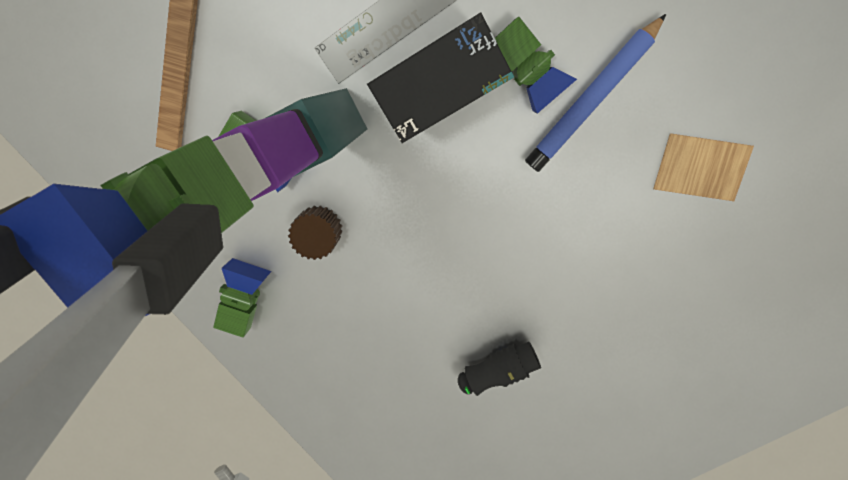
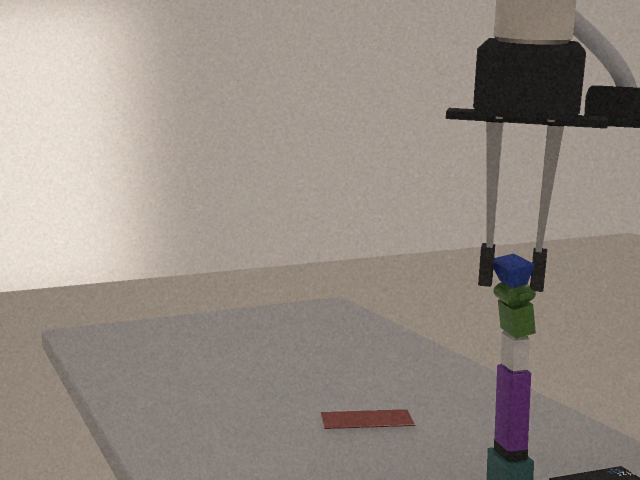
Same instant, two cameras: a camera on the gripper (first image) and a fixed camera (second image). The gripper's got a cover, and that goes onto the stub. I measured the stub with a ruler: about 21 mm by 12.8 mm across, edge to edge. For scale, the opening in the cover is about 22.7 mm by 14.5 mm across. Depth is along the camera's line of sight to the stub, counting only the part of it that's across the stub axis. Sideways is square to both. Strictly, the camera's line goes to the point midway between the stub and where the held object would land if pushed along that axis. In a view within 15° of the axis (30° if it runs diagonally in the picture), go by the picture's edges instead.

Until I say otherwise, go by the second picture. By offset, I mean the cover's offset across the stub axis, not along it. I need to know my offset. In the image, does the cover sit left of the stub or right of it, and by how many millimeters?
Right of it, 2 mm

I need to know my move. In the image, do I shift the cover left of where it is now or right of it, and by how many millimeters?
Left of it, 2 mm

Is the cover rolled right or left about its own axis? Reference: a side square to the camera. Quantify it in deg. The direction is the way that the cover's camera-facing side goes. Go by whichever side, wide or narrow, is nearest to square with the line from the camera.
Right, 25.2 degrees
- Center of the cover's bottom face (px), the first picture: (212, 181)

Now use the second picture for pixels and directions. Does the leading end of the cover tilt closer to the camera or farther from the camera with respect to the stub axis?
Farther

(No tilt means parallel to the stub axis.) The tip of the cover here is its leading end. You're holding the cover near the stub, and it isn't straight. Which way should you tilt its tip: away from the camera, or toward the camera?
toward
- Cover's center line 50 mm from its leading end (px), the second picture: (511, 266)
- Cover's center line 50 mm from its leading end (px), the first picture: (88, 258)
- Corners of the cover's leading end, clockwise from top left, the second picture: (499, 327), (520, 322), (536, 333), (515, 338)

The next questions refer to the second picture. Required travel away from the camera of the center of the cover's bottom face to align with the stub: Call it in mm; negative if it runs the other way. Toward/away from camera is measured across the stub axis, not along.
-1
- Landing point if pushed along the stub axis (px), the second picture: (517, 333)
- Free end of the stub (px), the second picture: (515, 333)
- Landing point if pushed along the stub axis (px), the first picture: (215, 180)
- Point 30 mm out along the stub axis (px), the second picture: (517, 293)
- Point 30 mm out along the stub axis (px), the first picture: (157, 207)

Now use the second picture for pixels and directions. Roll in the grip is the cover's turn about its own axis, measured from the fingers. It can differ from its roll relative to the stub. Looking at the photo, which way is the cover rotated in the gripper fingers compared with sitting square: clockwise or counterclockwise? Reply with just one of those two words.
counterclockwise

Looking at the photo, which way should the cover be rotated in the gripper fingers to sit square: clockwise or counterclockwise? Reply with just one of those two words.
clockwise
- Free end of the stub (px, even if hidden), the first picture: (210, 181)
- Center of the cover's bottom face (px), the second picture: (517, 330)

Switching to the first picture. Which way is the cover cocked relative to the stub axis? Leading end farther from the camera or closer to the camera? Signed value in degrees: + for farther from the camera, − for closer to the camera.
-9.7
